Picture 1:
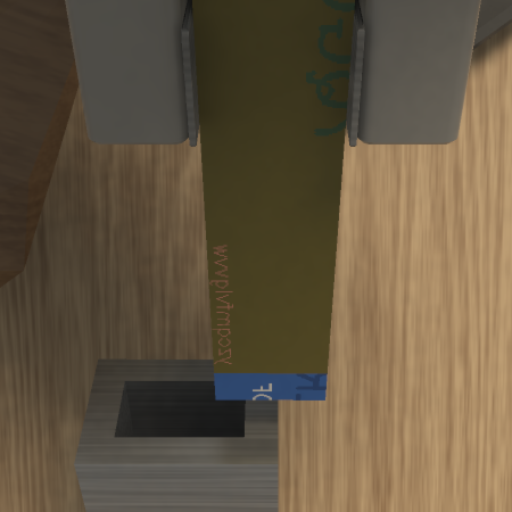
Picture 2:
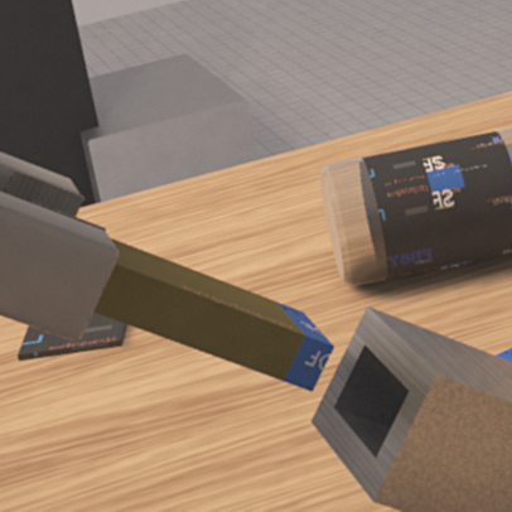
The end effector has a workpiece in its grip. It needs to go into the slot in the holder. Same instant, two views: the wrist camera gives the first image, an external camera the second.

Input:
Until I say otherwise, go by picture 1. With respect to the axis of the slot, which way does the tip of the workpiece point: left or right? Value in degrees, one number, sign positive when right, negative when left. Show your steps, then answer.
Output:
Tip at (270, 380)
50 mm back along its center line: (272, 120)
If it were straight, that would be at (270, 119)
The difference has a component of 1.5 px right
At about 7.37 px/mm, that's 1.5 / 7.37 = 0.2 mm
Its back end leans asin(0.2 / 50) = 0° that way
So: 0
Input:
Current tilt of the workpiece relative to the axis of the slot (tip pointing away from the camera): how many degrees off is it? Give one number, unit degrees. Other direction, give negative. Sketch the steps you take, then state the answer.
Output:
If it were straight, the workpiece would be seen about 45° from end-on
It's seen about 45° from end-on
Its back end leans 45 - 45 = 0°
So: 0
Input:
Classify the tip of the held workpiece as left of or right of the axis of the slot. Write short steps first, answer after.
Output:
Tip at (270, 380), slot at (182, 408)
Gap along the axis ≈ 8.0 mm
Pushed straight in, it lands at (270, 411)
Its miss has a component of 87.7 px right
Scale that way ≈ 5.45 px/mm
Offset = 87.7 / 5.45 = 16.1 mm
So: right
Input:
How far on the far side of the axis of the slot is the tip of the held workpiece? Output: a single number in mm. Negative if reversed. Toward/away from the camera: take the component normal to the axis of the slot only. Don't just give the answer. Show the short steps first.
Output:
Picture 1: tip at (270, 380), slot at (182, 408)
Picture 2: tip at (308, 351), slot at (370, 399)
Let g be the gap along the axis, d the offset away from picture 1's camera, and s the offset to the right in picture 1
s ≈ 16.1 mm
In picture 1 it looks 3.1 mm out along the axis: 0.69 g + 0.73 d - 0.06 s = 3.1
In picture 2 it looks -4.8 mm across the axis (down is positive): 0.98 d - 0.17 s = -4.8
Solving: g = 8.1 mm, d = -2.1 mm
So: -2.1
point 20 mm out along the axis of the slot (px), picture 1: (173, 326)
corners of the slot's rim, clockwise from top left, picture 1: (124, 381), (246, 381), (244, 437), (114, 437)
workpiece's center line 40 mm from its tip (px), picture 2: (127, 283)
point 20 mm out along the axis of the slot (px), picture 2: (279, 366)
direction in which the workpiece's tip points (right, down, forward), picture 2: [0.87, 0.36, 0.35]
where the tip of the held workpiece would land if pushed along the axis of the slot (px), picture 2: (342, 363)
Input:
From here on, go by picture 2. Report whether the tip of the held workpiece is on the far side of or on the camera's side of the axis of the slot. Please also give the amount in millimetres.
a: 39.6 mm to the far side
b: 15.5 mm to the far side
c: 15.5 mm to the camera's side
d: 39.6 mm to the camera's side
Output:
b
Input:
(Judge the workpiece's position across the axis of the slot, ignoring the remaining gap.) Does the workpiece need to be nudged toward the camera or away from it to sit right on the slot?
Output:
Toward it
